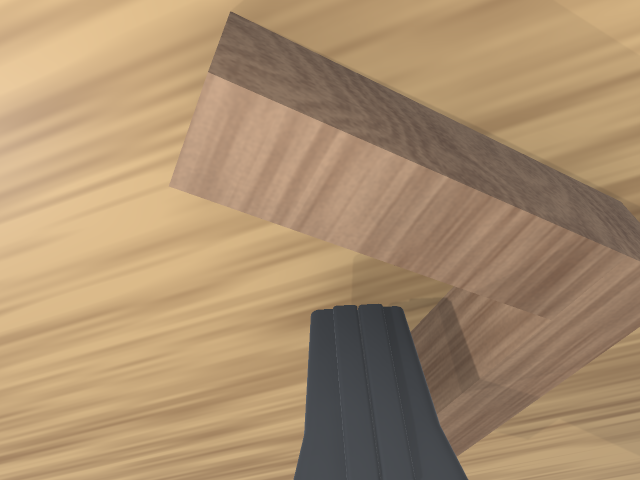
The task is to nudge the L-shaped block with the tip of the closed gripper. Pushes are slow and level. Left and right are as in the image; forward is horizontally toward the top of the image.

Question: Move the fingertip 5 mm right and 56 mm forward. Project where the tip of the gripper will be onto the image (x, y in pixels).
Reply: (404, 120)

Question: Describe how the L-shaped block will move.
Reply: It slides, and turns clockwise by about 15° (seen from above).
